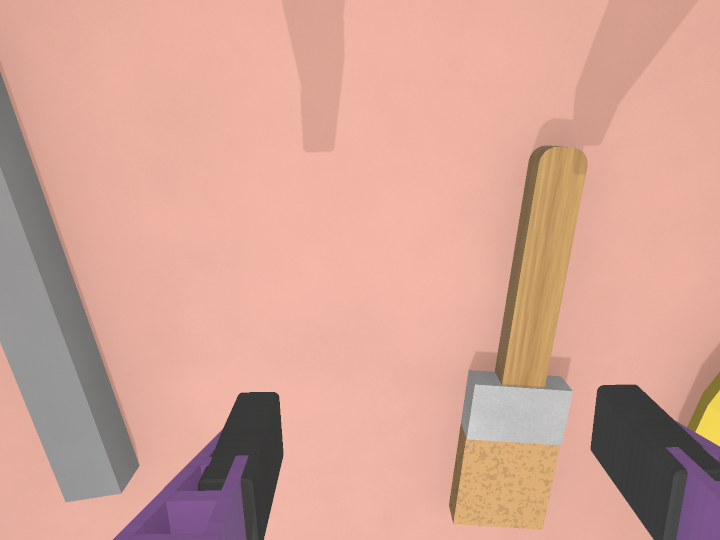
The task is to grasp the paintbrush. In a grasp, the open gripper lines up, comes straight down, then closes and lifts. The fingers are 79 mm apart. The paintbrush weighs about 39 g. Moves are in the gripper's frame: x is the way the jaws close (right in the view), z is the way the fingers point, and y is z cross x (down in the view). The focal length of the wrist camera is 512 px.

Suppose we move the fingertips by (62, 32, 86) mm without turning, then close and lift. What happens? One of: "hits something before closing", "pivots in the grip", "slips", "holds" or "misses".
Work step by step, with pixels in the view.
Open fingertips: (459, 374) and (643, 370)
Their height above the table: 3 mm
Way in: clear.
The fingers overlap it by 10 mm from their tips.
Width at the pads: 40 mm
Once gripped, the pads press on it head-on.
Weight: about 39 g
Center of mass: (518, 382), 1 mm horizontally from the middle of where it's gripped
The pads can hold that.
Answer: holds

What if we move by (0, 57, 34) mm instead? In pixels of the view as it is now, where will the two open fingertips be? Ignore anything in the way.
(306, 513) and (534, 509)

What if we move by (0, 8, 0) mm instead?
(283, 453) and (589, 447)

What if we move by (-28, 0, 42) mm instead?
(216, 355) and (453, 350)

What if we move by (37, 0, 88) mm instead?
(400, 304) and (588, 300)

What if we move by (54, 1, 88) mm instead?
(442, 306) and (631, 302)

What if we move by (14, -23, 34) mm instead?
(338, 294) and (598, 289)
